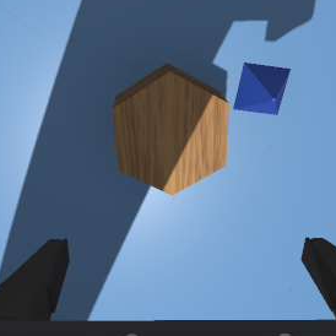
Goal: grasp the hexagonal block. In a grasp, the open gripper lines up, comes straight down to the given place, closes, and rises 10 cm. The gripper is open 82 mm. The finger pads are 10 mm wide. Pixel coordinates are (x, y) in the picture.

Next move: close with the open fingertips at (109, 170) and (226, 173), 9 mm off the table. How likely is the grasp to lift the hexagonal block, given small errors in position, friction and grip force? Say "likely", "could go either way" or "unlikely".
unlikely
